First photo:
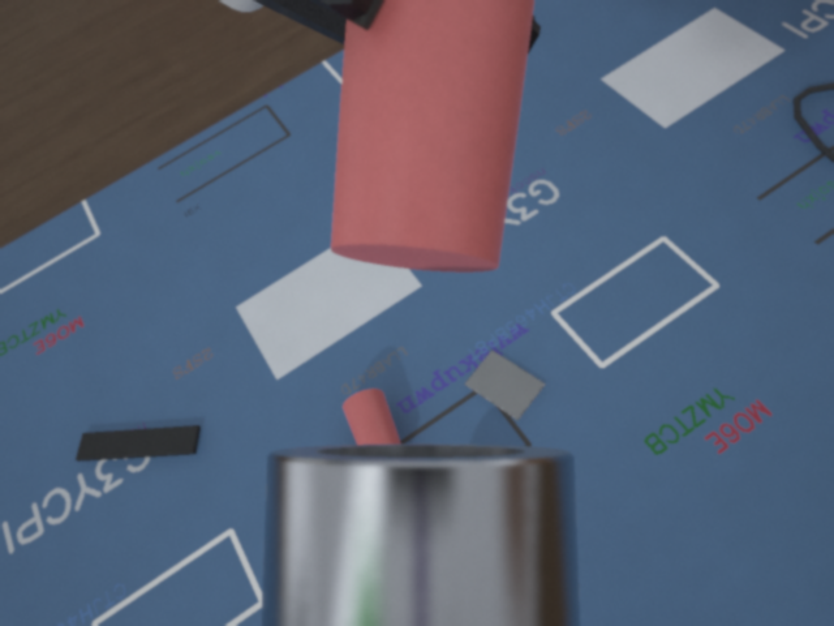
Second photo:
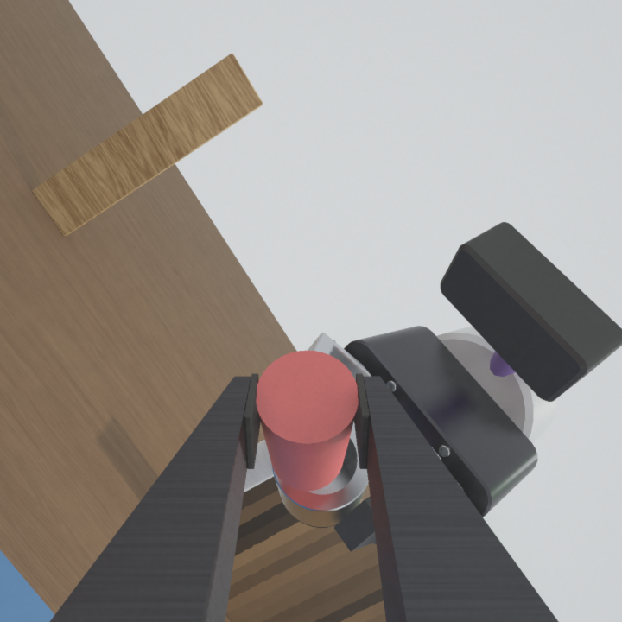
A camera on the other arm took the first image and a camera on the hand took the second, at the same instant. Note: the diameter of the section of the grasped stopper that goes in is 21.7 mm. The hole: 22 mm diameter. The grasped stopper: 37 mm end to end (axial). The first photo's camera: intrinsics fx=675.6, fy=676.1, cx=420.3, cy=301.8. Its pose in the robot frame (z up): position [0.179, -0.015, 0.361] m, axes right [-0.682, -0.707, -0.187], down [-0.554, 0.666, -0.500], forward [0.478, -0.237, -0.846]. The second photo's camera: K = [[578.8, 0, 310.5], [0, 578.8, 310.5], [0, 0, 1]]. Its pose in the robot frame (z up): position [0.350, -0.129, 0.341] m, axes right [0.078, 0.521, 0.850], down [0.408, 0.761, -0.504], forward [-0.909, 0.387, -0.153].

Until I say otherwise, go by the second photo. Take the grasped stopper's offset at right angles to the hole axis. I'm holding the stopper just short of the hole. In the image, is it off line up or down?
down
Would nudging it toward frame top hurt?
No
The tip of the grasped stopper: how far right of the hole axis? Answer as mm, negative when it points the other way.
-4.4
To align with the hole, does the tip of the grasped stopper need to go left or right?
right
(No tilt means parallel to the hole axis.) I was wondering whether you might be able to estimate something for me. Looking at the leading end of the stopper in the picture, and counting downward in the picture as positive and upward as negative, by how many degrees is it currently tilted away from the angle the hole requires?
+8°
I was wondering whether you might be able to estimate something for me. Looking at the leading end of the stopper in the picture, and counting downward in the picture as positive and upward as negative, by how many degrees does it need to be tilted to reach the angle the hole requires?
-8°
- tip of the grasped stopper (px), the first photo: (414,259)
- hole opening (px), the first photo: (420,450)
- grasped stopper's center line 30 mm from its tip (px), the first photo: (439,18)
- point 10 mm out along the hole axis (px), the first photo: (420,356)
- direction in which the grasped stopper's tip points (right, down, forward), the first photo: [-0.10, 0.99, -0.07]
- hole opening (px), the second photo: (322,458)
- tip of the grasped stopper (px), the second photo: (307,454)
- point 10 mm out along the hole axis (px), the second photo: (322,450)
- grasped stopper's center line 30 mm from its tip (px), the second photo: (307,407)
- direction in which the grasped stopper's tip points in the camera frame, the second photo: [-0.01, 0.57, 0.82]
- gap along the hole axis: 22.1 mm
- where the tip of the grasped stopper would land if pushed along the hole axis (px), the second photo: (308,471)
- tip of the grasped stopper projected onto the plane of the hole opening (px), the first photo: (414,447)
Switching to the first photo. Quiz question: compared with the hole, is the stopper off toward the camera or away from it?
Away from it
